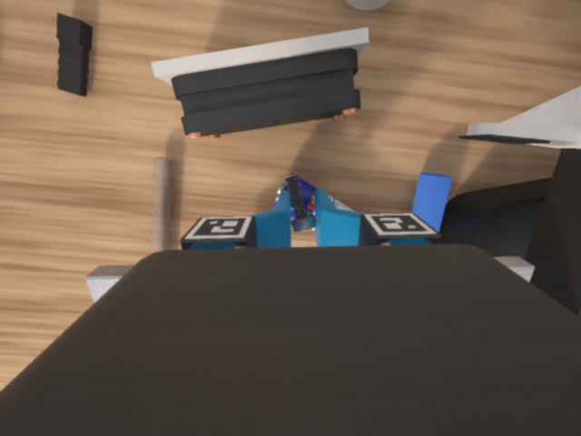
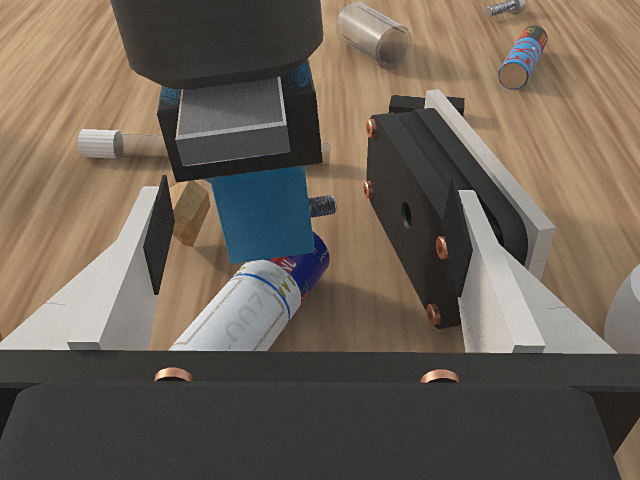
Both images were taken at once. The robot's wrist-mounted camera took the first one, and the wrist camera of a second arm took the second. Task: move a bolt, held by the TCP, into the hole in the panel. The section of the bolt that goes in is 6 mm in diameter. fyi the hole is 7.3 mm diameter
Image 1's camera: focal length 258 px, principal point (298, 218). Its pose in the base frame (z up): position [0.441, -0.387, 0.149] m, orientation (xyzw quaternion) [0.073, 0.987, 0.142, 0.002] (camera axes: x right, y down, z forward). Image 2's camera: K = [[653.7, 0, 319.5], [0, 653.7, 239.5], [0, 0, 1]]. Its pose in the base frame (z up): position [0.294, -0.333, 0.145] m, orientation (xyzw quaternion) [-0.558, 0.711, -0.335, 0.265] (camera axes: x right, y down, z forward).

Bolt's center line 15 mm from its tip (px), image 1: (299, 207)
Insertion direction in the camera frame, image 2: [0.97, -0.15, 0.18]
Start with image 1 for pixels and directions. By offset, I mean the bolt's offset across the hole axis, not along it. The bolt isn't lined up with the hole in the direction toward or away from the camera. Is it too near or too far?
Too near
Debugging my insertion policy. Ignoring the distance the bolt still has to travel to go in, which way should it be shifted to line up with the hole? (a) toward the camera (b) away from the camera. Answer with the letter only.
b
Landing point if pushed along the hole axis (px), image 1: (280, 120)
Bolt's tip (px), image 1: (289, 175)
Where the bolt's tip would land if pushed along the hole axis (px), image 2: (408, 193)
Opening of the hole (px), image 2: (406, 215)
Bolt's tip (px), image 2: (332, 204)
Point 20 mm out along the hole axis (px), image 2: (344, 224)
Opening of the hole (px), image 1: (281, 122)
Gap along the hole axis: 23.9 mm
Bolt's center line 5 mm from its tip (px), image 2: (317, 206)
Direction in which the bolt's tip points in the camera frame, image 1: [-0.30, -0.94, -0.17]
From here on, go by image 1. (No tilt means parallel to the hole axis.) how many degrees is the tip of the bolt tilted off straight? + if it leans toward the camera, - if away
-6.2°
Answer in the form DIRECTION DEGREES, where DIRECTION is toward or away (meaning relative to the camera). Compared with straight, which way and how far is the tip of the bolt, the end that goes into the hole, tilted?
away 6.2
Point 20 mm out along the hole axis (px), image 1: (287, 165)
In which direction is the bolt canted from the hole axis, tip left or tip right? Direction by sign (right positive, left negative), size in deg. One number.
-8.7
